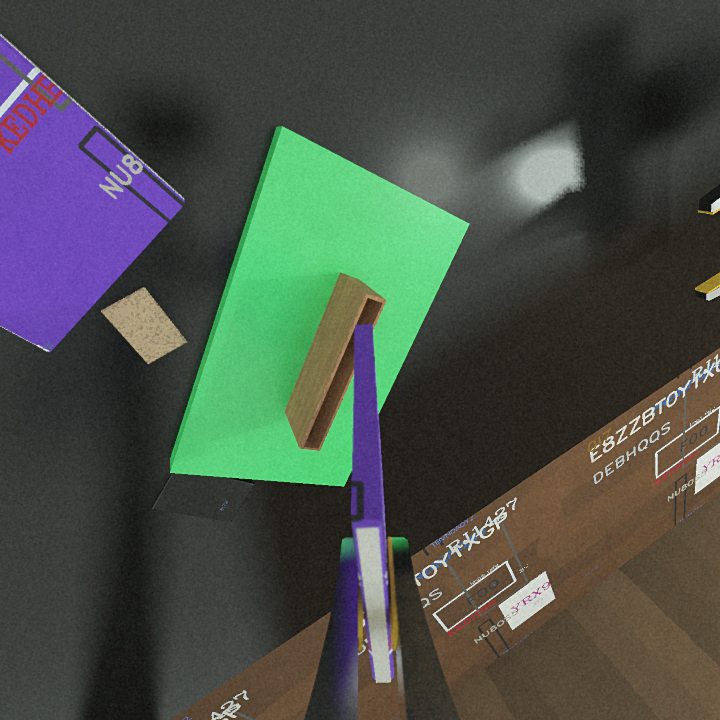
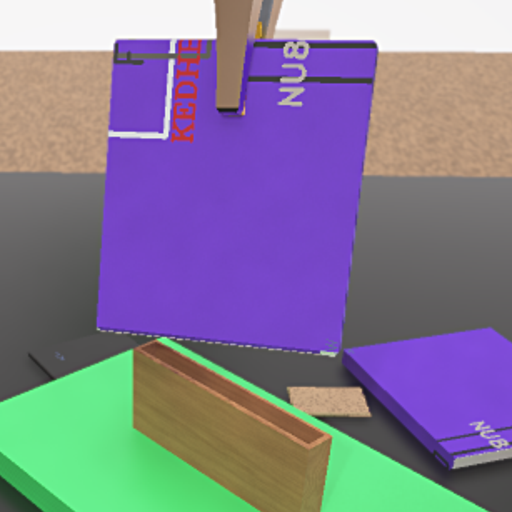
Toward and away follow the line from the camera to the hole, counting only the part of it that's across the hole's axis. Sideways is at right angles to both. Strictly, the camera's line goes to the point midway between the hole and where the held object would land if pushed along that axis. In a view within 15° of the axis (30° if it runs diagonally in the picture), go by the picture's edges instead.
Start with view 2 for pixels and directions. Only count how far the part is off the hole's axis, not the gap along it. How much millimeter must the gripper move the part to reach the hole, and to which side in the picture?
4.3 mm to the right
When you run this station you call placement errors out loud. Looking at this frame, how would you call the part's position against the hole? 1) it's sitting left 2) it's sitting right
1
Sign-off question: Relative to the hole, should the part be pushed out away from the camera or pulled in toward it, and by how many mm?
Out away from the camera, 4.8 mm
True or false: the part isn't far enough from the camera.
True
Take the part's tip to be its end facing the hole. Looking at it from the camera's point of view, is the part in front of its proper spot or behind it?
front
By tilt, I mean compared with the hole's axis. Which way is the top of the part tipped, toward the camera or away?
away
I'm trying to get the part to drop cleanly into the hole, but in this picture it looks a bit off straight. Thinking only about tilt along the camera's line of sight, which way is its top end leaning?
Away from the camera
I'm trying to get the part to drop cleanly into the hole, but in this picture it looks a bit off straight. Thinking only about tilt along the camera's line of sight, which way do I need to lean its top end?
Toward the camera
